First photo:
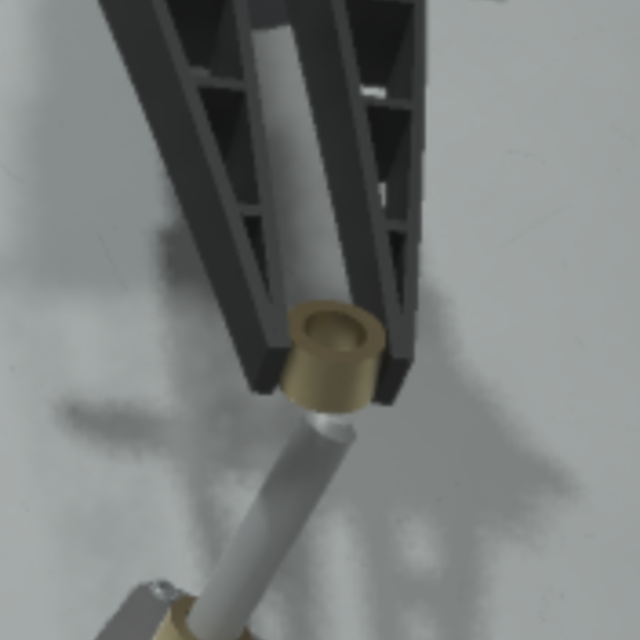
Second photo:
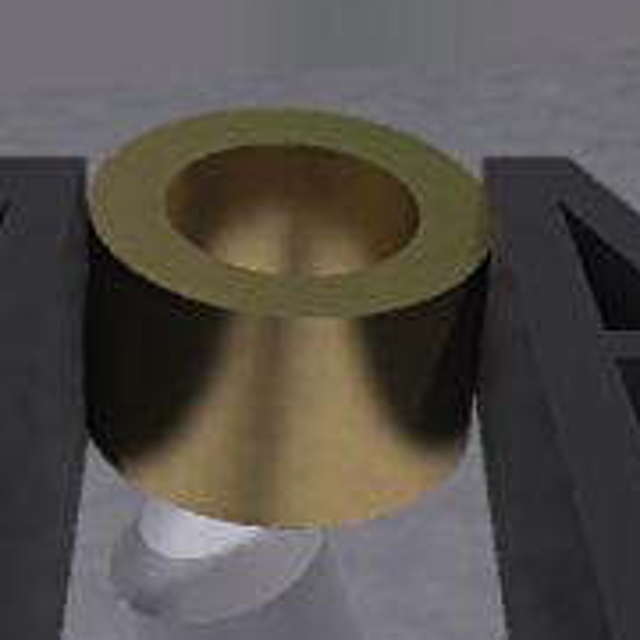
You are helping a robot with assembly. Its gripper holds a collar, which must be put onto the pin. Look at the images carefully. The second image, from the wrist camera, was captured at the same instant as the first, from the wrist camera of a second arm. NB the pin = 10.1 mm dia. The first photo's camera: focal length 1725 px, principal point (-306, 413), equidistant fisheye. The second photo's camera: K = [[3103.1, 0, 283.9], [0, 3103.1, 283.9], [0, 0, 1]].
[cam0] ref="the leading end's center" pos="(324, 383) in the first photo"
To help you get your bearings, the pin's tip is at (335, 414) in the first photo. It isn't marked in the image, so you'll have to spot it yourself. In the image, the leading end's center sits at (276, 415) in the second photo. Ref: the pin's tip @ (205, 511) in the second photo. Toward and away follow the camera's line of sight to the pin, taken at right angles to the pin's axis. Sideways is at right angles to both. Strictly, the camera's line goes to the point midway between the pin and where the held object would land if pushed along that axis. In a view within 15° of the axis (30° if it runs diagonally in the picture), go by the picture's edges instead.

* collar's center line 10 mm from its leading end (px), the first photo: (334, 333)
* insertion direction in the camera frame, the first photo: [-0.26, 0.79, 0.56]
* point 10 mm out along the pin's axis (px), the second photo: (145, 341)
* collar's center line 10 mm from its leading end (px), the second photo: (291, 219)
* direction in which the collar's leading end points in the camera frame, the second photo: [-0.07, 0.84, 0.53]
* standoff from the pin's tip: 4.7 mm
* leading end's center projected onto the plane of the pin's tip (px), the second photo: (302, 494)
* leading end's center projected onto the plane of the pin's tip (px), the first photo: (311, 405)
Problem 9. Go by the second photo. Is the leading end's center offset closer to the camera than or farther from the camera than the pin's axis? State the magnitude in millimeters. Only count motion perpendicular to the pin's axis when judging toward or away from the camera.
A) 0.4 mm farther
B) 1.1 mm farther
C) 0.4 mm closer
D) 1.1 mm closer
D
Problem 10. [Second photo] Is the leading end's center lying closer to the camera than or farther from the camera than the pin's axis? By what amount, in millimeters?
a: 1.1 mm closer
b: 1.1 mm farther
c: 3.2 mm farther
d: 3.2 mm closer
a
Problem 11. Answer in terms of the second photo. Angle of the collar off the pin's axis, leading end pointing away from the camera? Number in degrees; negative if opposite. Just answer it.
-1
